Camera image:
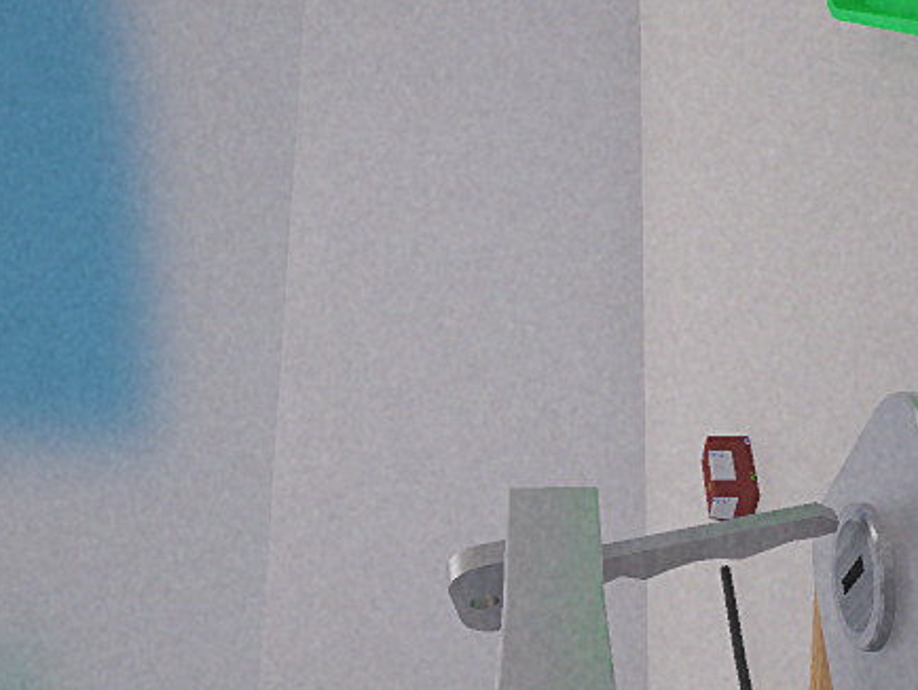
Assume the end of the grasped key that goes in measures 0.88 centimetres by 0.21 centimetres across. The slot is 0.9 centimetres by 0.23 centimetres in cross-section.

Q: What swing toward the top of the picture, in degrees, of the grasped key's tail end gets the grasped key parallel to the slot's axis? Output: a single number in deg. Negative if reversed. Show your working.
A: Tip at [835, 520]
50 mm back along its center line: [475, 593]
If it were straight, that would be at [469, 517]
The difference has a component of 75.5 px toward the bottom of the picture
At about 7.49 px/mm, that's 75.5 / 7.49 = 10.1 mm
Its tail end leans asin(10.1 / 50) = 12° that way, so its tip points toward the top of the picture
Answer: 12
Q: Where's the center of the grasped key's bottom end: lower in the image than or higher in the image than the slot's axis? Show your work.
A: Tip at [835, 520], slot at [853, 575]
Gap along the axis ≈ 1.8 mm
Pushed straight in, it lands at [848, 521]
Its miss has a component of 54.5 px toward the top of the picture
Scale that way ≈ 7.52 px/mm
Offset = 54.5 / 7.52 = 7.2 mm
Answer: Higher
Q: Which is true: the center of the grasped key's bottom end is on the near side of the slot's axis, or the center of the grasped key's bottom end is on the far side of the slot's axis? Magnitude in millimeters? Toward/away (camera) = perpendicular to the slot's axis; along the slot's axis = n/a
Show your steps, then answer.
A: Tip at [835, 520], slot at [853, 575]
Gap along the axis ≈ 1.8 mm
Pushed straight in, it lands at [848, 521]
Its miss has a component of 1.6 px to the far side
Scale that way ≈ 2.55 px/mm
Offset = 1.6 / 2.55 = 0.6 mm
Answer: 0.6 mm to the far side
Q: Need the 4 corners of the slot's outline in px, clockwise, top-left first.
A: [861, 553], [865, 570], [845, 596], [842, 580]
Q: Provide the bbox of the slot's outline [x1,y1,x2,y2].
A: [842, 553, 865, 596]
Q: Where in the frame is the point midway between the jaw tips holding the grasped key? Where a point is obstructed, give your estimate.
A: [553, 547]
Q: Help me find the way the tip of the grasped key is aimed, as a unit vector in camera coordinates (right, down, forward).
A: [0.98, -0.19, 0.03]
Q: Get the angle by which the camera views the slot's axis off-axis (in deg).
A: 71
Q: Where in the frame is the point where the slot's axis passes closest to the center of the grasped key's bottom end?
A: [839, 575]
